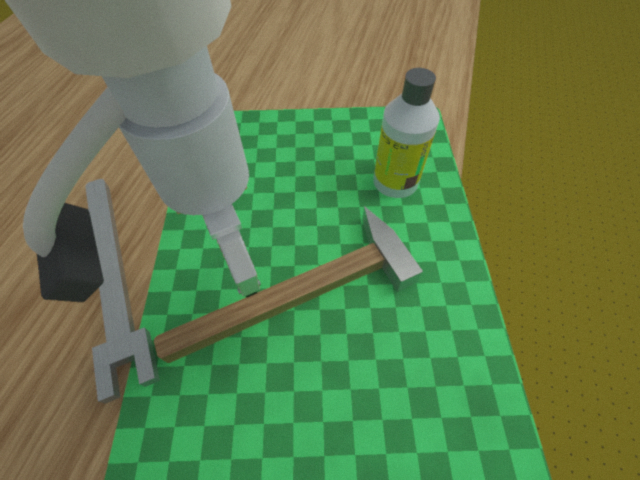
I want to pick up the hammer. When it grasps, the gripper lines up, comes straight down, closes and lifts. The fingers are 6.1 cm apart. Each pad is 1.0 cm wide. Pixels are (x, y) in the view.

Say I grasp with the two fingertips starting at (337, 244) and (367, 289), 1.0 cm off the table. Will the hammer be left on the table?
No.
